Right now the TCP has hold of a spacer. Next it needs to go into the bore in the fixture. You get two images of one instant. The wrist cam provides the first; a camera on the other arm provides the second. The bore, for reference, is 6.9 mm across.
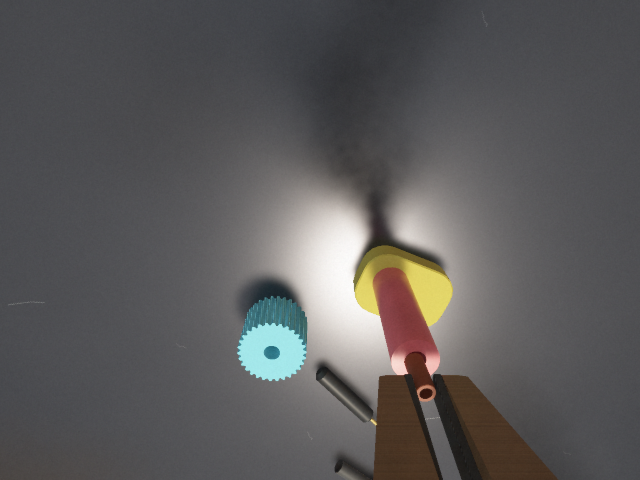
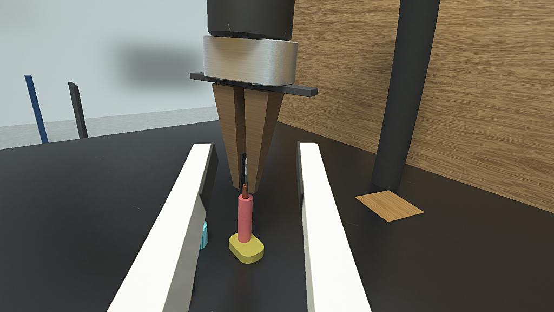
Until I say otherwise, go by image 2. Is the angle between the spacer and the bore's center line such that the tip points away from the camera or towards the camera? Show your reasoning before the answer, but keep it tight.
If it were straight, the spacer would be seen about 59° from end-on
It's seen about 56° from end-on
Its rear end leans 59 - 56 = 3° towards the camera, so its tip points away from the camera
Answer: Away
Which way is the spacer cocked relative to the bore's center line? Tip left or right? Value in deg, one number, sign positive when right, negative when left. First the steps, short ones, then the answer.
Tip at [245, 196]
10 mm back along its center line: [245, 188]
If it were straight, that would be at [245, 188]
The difference has a component of 0.2 px right
At about 0.95 px/mm, that's 0.2 / 0.95 = 0.2 mm
Its rear end leans asin(0.2 / 10) = 1° that way, so its tip points left
Answer: -1
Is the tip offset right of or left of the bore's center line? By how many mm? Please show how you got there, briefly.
Tip at [245, 196], bore at [245, 197]
Gap along the axis ≈ 0.3 mm
Pushed straight in, it lands at [245, 197]
Its miss has a component of 0.5 px left
Scale that way ≈ 0.94 px/mm
Offset = 0.5 / 0.94 = 0.5 mm
Answer: 0.5 mm left
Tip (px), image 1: [413, 361]
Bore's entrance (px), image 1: [415, 360]
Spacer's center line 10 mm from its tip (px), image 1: [421, 382]
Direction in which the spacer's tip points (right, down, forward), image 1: [-0.05, -0.37, 0.93]
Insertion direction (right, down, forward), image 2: [-0.07, 0.93, 0.37]
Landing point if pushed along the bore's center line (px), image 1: [413, 360]
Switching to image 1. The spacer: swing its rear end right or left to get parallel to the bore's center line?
Left
